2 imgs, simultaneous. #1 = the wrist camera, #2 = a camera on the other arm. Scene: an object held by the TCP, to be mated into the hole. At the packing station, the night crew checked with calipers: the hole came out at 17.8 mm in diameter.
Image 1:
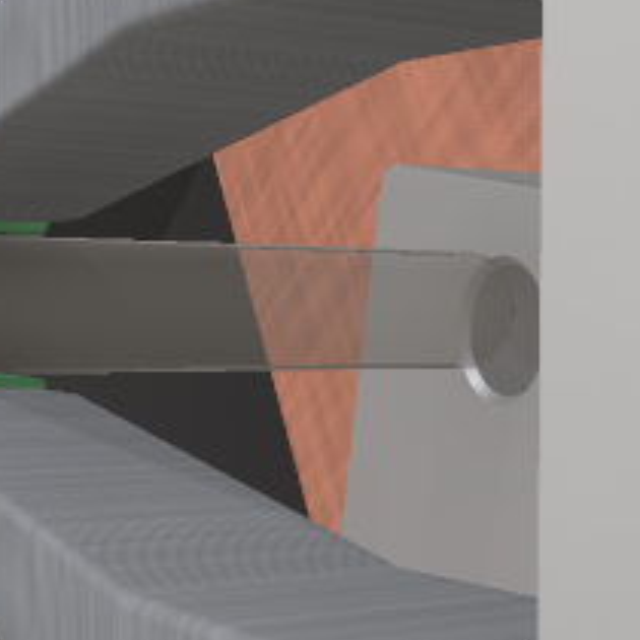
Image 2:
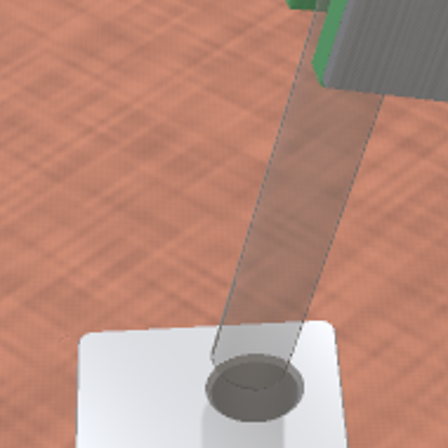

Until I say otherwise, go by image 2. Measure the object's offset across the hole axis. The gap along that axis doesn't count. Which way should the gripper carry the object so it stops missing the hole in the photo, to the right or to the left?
It should carry it to the right.

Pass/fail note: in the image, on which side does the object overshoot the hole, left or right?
Left

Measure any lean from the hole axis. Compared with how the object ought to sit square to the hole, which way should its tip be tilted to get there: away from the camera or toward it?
Away from the camera

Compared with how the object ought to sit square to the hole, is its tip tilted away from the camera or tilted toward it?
Toward it

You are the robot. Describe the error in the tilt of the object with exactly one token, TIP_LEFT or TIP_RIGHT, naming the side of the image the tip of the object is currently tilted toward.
TIP_LEFT

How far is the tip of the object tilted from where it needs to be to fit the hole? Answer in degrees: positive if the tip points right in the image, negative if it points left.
-15°

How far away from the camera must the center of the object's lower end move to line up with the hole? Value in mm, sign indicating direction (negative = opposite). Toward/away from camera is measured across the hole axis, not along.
-2.4
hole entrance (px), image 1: (499, 330)
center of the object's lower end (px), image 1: (470, 309)
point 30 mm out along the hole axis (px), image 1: (293, 323)
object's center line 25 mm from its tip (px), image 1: (328, 308)
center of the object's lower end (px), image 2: (247, 365)
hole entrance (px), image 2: (254, 387)
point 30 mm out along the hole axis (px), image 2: (253, 269)
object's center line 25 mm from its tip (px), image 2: (280, 266)
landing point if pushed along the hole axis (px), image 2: (247, 379)
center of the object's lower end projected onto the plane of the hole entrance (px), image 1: (496, 310)

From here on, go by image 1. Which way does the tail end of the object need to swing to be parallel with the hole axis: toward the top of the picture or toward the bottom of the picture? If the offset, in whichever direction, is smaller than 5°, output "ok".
ok
